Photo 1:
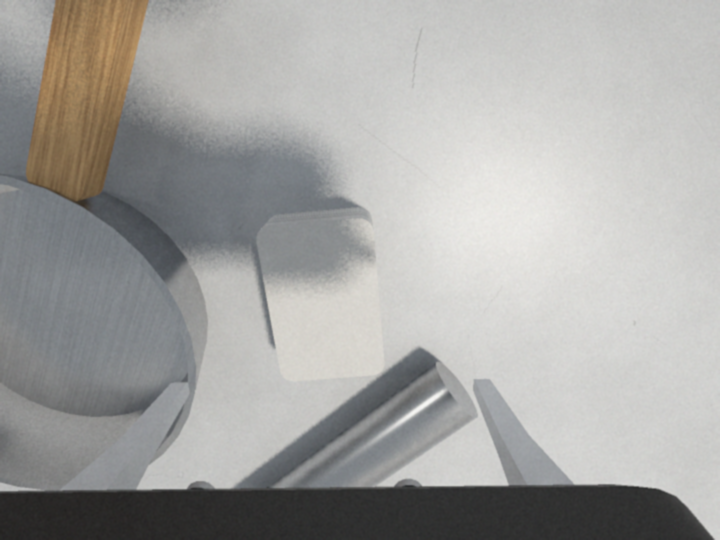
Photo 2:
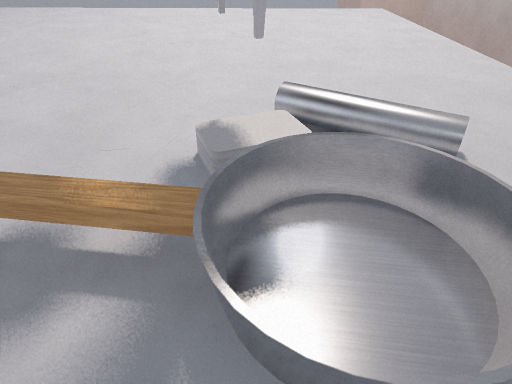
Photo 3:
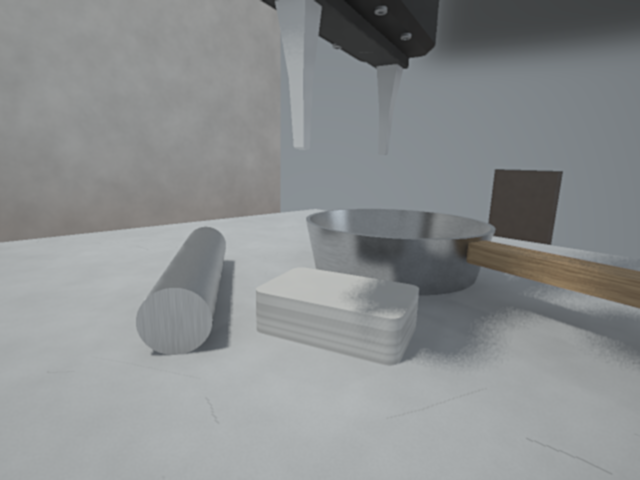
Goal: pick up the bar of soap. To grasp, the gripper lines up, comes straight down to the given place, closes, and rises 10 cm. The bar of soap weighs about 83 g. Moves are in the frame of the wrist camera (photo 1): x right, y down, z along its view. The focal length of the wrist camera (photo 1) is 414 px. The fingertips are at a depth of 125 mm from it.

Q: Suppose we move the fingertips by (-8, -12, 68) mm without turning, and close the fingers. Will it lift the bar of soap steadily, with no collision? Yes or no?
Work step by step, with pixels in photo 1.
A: Open fingertips: (232, 320) and (417, 317)
Their height above the table: 30 mm
Way in: clear.
Between the pads: nothing. They close 6 mm short of it.
Answer: No
